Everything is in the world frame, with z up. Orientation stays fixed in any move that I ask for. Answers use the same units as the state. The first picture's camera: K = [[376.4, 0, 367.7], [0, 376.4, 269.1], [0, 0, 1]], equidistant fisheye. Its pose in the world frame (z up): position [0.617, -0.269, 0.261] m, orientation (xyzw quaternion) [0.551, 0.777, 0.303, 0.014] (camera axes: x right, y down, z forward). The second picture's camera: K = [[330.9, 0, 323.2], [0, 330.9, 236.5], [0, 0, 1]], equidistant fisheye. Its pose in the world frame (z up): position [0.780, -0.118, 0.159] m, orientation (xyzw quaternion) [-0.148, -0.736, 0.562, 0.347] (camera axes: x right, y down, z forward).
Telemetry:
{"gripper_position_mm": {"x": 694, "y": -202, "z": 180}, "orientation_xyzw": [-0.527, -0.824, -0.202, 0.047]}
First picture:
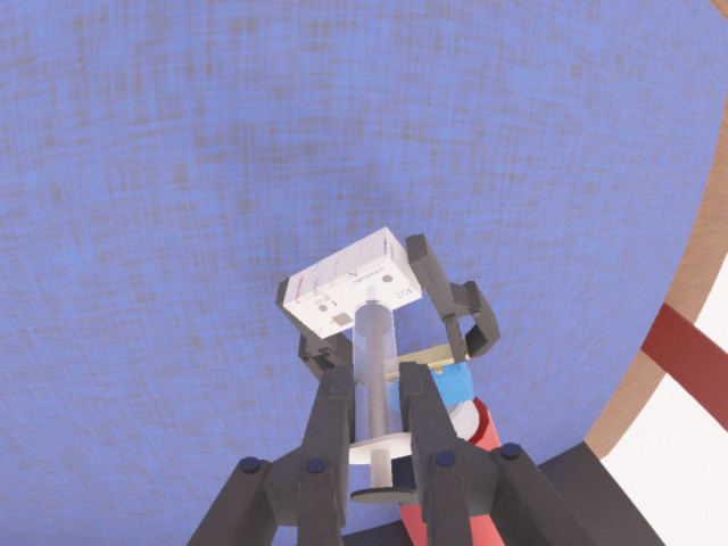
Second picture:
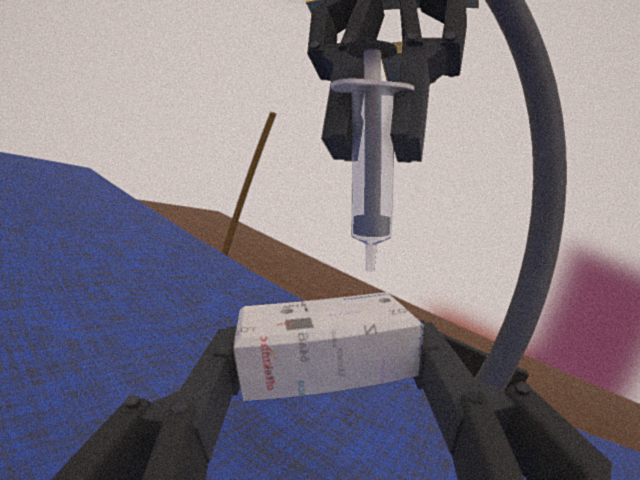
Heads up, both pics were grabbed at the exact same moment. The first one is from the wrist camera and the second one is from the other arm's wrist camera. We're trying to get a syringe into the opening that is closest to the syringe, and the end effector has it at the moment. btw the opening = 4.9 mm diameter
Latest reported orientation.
[-0.527, -0.824, -0.202, 0.047]

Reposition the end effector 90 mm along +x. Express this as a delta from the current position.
{"x": 90, "y": 0, "z": 0}
